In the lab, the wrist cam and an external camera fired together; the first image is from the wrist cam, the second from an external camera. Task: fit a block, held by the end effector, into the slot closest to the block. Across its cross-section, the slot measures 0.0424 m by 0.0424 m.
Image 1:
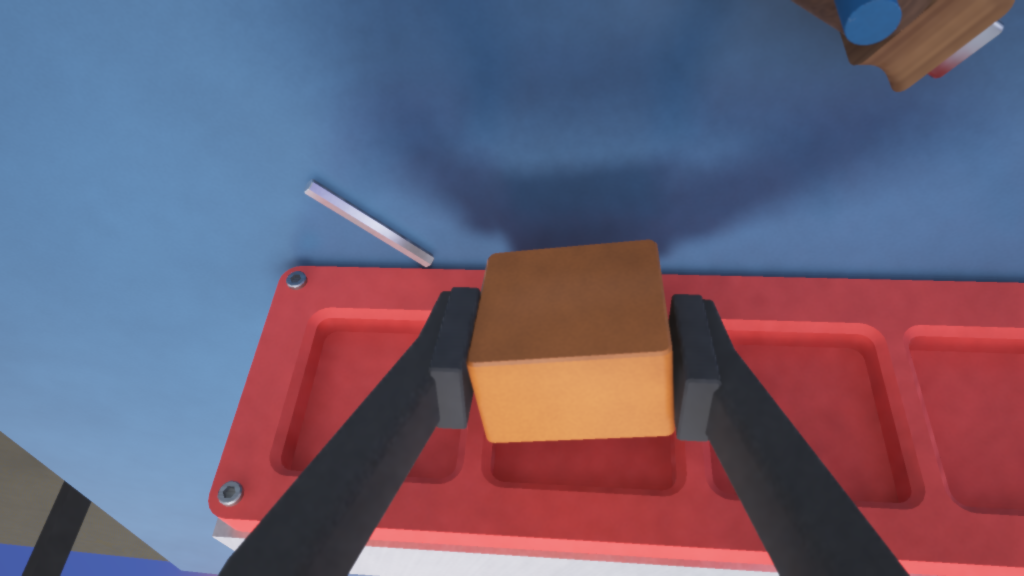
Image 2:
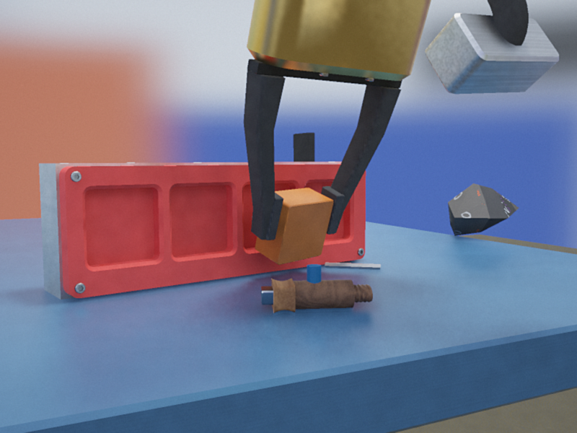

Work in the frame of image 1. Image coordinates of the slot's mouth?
[583, 396]

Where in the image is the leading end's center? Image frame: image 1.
[579, 375]

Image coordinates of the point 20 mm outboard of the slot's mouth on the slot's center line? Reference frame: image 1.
[585, 356]

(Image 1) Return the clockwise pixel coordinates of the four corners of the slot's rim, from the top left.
[503, 319], [668, 324], [678, 488], [488, 478]

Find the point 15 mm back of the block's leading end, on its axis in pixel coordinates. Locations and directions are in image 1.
[572, 324]

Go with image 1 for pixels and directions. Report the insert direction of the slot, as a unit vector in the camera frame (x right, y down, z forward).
[0.07, 0.57, 0.82]

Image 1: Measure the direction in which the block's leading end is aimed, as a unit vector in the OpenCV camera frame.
[0.16, 0.80, 0.58]

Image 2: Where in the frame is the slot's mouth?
[272, 216]

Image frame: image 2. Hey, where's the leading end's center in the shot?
[282, 218]

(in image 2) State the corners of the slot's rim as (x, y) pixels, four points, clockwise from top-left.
[244, 184], [297, 182], [297, 245], [245, 251]

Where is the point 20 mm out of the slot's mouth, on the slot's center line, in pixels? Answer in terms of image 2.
[290, 218]

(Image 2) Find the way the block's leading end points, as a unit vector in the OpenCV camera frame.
[-0.67, -0.38, 0.64]

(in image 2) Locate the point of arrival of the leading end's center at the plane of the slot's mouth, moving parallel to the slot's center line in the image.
[273, 217]

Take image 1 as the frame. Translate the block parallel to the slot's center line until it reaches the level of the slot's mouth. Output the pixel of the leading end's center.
[579, 393]

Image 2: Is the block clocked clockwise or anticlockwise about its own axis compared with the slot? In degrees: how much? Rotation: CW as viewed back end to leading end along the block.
1° anticlockwise

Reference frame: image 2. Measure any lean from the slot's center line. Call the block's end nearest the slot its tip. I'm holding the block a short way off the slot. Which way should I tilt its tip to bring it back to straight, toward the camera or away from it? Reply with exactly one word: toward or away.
away

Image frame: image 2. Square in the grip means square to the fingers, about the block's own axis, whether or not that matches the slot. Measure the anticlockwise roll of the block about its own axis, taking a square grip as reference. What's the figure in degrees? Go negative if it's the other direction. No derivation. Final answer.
0

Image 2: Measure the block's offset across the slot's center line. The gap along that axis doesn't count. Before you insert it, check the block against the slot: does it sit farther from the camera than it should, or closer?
Farther

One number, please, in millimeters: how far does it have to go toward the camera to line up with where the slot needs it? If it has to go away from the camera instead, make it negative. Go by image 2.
+1 mm

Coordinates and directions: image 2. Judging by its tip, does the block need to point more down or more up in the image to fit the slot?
down

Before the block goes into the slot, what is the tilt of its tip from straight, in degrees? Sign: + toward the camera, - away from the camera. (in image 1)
+19°

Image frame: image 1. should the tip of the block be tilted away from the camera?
yes
